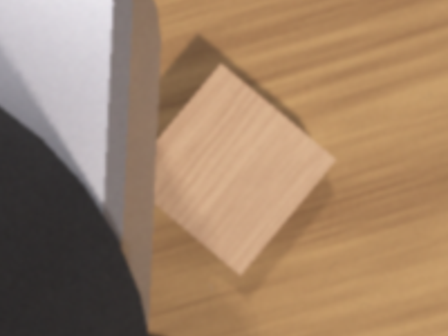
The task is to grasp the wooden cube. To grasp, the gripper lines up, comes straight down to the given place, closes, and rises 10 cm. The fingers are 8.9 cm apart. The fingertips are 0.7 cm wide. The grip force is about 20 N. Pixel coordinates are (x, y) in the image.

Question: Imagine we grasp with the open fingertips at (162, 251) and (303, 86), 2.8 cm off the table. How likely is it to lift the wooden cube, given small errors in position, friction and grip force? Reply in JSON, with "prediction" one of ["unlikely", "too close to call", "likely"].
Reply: {"prediction": "likely"}
